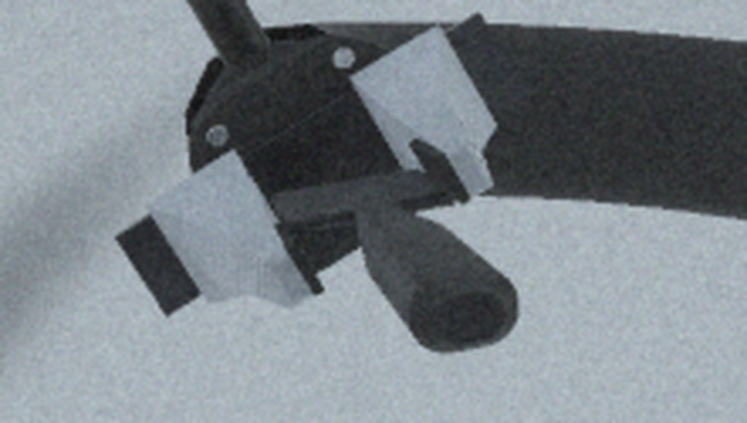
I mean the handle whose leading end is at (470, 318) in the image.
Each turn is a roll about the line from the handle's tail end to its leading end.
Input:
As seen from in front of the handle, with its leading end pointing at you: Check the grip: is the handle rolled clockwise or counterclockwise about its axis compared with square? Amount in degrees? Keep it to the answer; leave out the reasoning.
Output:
clockwise, 21.9 degrees
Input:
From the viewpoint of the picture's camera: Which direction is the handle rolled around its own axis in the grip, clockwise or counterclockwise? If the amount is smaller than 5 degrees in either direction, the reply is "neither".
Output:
clockwise
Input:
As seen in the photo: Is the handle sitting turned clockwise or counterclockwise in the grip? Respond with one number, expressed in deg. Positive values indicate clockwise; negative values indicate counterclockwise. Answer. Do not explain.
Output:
21.9
